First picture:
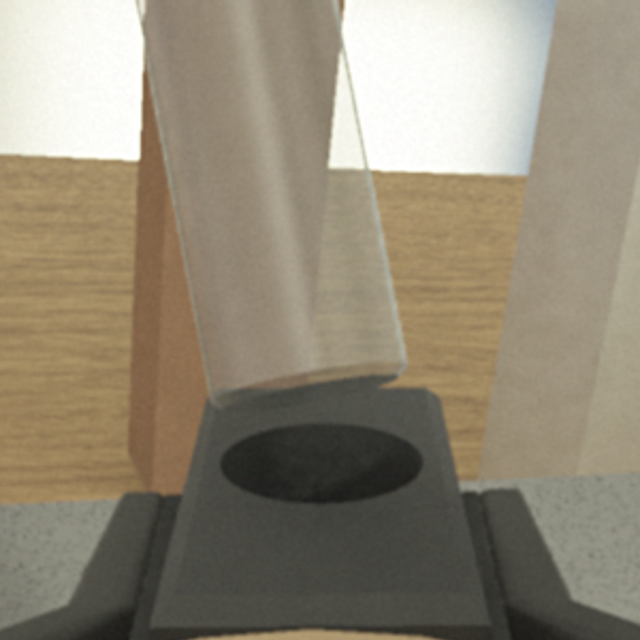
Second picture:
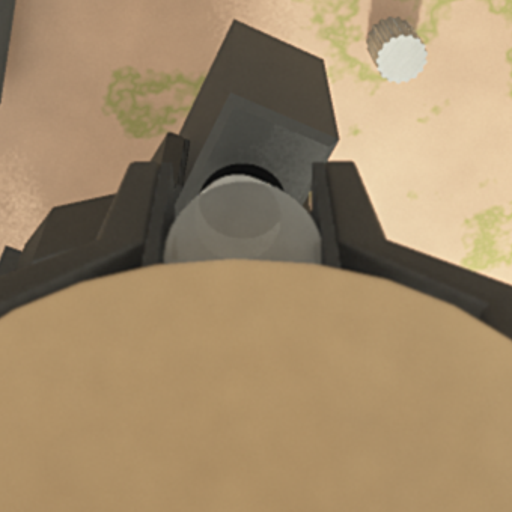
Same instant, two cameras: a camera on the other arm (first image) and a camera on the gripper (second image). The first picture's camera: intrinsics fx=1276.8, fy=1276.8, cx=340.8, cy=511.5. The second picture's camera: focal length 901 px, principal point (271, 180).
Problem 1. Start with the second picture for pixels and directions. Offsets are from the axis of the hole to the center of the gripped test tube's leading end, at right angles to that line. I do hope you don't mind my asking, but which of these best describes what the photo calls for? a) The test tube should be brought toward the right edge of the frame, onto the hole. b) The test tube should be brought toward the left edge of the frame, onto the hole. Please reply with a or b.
a
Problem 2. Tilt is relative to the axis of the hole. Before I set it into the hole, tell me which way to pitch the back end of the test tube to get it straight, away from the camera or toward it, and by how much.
Away from the camera by 28.1°
